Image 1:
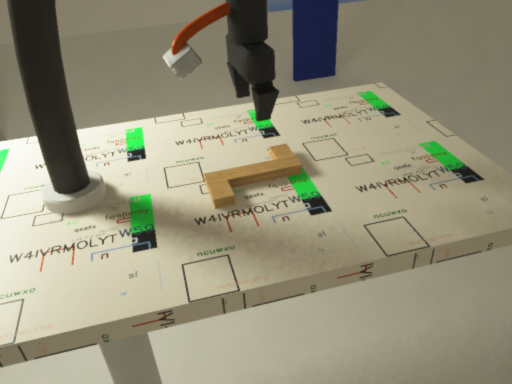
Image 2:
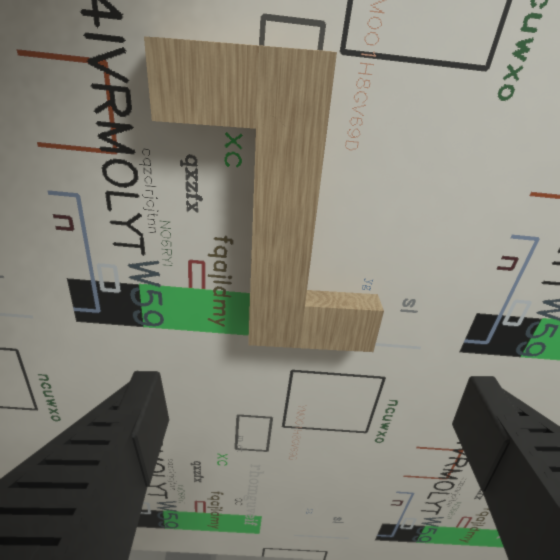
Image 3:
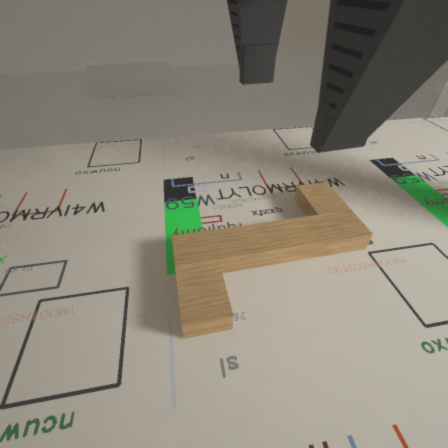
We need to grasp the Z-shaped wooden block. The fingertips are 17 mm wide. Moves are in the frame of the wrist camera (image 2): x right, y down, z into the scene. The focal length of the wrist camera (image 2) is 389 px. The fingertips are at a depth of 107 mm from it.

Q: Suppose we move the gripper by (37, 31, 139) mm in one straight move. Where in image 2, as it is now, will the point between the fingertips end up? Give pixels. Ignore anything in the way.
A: (352, 380)

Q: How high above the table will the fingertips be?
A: 10 mm

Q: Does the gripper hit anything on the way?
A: No
